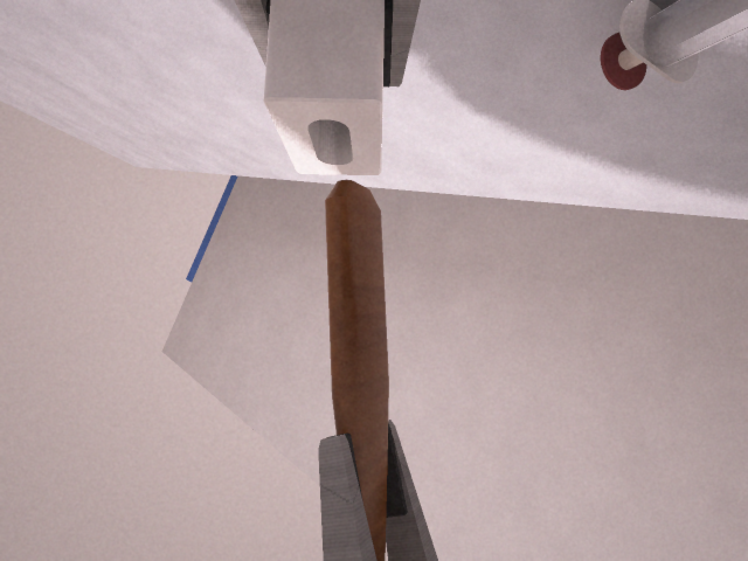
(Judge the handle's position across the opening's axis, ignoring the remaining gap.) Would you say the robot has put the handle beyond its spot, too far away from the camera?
Yes

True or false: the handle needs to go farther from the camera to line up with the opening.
False

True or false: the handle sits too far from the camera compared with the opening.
True

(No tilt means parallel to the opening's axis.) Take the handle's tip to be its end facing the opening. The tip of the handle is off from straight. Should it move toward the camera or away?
away

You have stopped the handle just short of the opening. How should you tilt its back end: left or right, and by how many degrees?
Left, 4°

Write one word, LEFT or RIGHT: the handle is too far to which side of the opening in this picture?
RIGHT
